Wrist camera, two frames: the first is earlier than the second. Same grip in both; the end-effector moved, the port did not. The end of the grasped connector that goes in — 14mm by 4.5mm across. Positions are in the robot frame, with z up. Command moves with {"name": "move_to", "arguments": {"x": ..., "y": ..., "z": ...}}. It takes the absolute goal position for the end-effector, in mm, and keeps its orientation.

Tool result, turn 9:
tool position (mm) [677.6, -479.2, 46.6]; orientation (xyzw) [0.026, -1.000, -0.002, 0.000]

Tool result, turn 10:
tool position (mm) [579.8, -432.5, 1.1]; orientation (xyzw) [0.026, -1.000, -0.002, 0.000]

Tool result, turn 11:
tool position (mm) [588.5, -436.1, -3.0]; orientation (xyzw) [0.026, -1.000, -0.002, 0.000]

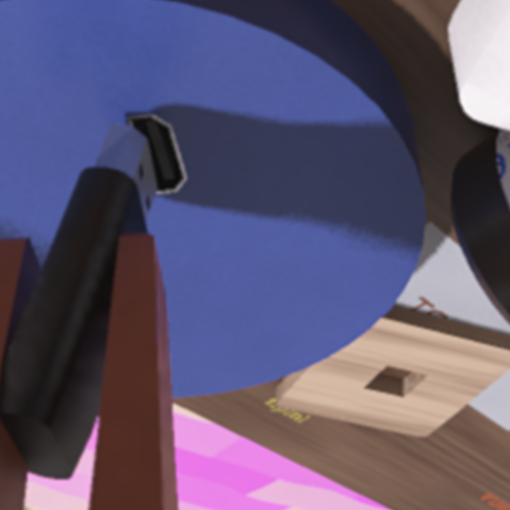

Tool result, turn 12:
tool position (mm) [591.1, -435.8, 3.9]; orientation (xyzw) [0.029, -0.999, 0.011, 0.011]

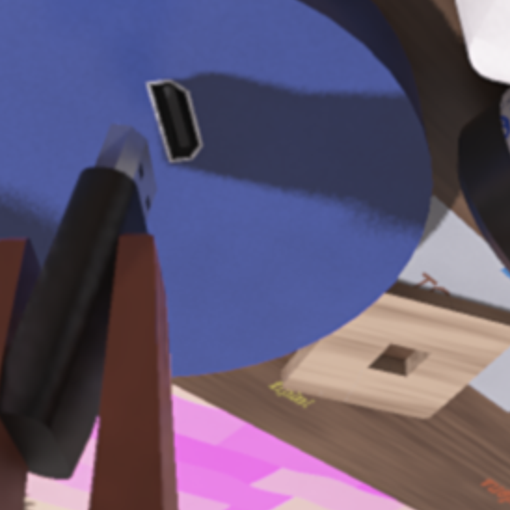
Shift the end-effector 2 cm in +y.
{"name": "move_to", "arguments": {"x": 591.1, "y": -415.8, "z": 3.9}}

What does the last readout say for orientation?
[0.029, -0.999, 0.011, 0.011]
